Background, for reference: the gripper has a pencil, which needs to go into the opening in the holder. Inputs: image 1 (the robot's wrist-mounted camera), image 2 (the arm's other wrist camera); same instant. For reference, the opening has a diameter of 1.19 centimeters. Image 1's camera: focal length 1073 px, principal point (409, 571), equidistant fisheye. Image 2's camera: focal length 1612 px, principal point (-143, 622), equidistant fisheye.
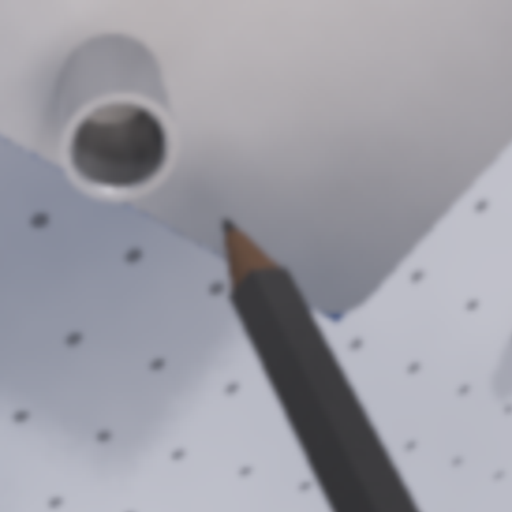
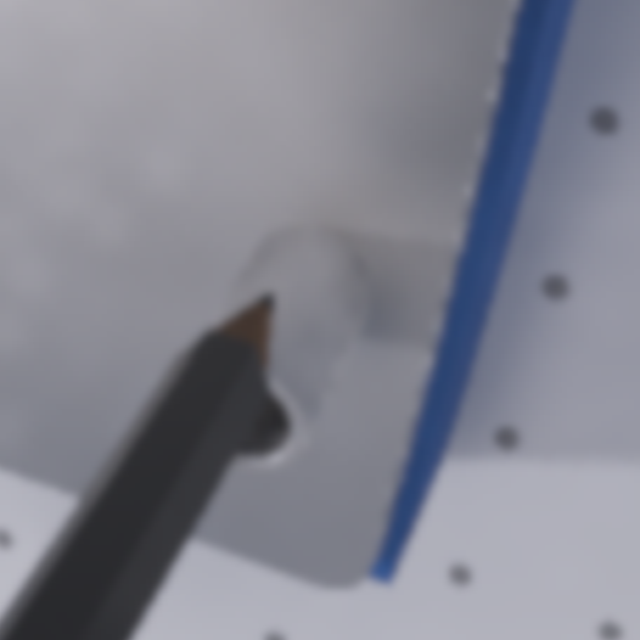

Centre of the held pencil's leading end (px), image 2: (270, 296)
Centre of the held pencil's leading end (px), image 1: (225, 220)
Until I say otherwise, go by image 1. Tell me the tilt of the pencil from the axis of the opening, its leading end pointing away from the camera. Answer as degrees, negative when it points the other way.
-10
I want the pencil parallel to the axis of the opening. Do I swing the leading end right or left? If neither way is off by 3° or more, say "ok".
Right
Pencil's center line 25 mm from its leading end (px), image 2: (195, 420)
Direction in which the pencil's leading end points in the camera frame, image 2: [0.46, -0.58, 0.67]
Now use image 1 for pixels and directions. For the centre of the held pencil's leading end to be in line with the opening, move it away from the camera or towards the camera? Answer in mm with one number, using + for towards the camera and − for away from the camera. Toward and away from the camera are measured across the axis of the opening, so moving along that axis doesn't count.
14
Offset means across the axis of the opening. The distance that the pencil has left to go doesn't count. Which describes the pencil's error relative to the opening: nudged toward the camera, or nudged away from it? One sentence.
It's nudged away from the camera.
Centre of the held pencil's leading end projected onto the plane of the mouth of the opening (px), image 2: (271, 295)
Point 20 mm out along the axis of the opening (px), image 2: (170, 548)
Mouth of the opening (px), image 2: (238, 419)
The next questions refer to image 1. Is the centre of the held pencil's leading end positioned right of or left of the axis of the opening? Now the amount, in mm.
11 mm right
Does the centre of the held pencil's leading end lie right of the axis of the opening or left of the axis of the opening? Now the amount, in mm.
11 mm right
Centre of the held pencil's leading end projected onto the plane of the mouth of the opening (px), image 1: (225, 219)
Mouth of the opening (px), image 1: (119, 148)
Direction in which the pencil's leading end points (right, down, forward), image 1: [-0.40, -0.77, 0.49]
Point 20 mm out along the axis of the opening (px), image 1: (130, 217)
